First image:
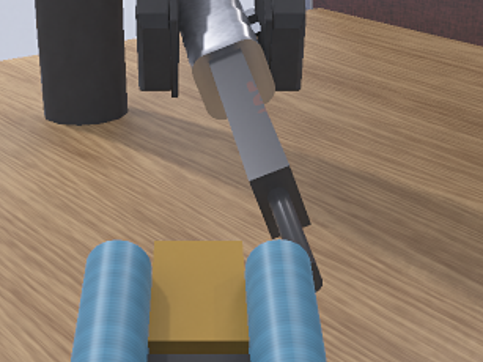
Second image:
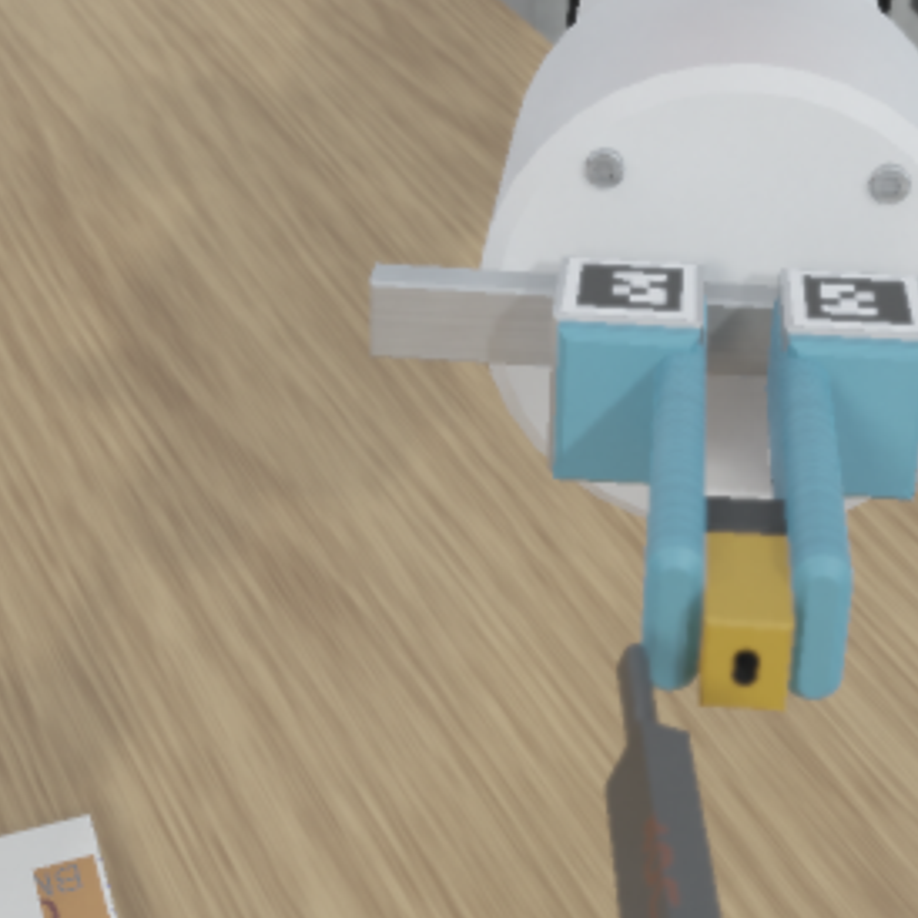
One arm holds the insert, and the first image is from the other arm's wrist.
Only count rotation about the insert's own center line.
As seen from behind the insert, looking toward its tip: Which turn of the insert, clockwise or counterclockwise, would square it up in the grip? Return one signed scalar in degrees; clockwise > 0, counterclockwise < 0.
-20

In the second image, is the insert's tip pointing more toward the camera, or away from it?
Away

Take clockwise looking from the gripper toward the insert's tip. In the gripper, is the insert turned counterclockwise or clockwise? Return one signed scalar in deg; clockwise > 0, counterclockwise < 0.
20

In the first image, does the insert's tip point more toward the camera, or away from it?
Toward

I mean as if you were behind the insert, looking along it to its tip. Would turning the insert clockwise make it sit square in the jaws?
No
